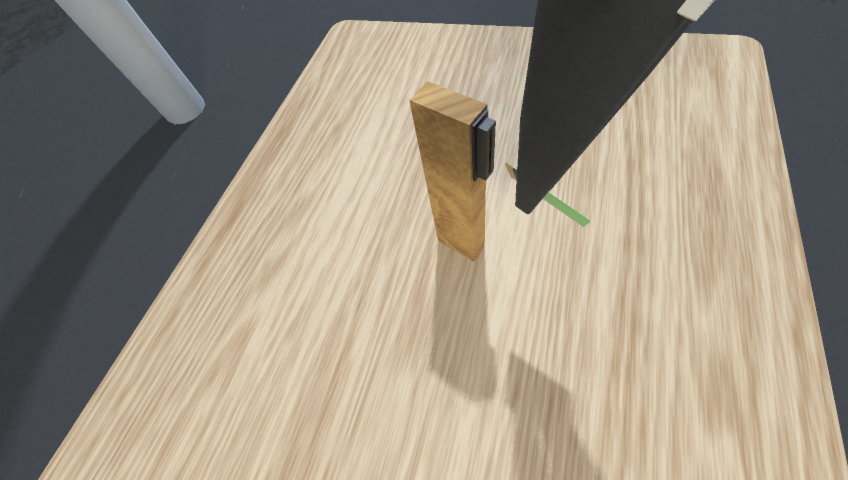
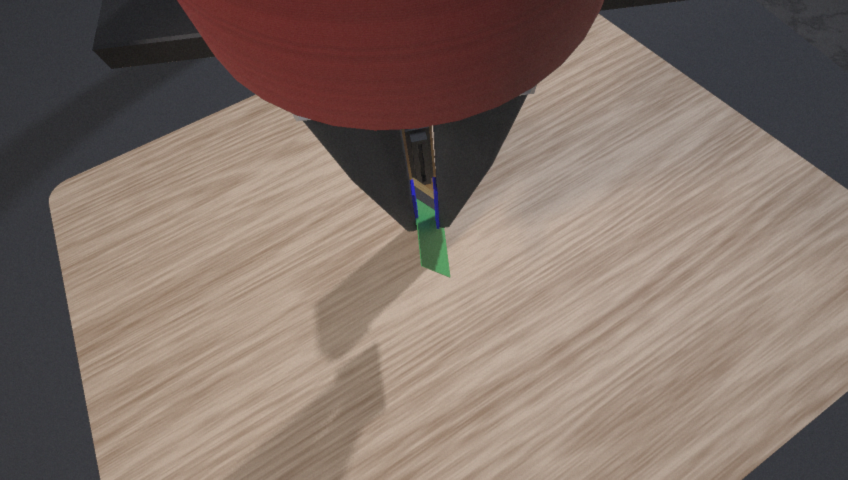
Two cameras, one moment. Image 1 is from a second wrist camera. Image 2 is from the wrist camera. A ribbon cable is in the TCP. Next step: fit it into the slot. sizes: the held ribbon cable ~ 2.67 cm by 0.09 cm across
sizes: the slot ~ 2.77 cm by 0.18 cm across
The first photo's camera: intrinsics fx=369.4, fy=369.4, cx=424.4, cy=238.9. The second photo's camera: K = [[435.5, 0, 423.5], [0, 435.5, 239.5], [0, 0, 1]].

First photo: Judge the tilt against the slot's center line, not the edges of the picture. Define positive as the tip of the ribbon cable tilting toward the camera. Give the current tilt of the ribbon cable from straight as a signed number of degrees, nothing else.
4
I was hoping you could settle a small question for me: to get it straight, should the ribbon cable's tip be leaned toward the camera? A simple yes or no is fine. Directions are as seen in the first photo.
No
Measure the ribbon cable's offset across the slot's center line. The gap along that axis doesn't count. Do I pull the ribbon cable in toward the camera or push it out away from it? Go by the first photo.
Pull it in toward the camera, 5 mm.
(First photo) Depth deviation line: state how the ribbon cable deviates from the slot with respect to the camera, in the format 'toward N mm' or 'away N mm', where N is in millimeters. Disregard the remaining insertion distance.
away 5 mm
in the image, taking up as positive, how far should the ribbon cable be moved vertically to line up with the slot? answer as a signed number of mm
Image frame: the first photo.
+4 mm
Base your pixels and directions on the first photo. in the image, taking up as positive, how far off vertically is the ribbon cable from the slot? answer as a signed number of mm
-4 mm
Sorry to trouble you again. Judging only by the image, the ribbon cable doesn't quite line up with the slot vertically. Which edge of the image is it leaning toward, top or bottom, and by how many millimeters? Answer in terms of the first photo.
Bottom, 4 mm
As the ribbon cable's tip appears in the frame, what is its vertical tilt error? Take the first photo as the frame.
Tip tilted up
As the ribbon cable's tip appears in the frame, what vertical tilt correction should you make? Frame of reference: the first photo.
Tip tilted down
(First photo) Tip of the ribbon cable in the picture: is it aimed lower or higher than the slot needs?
higher
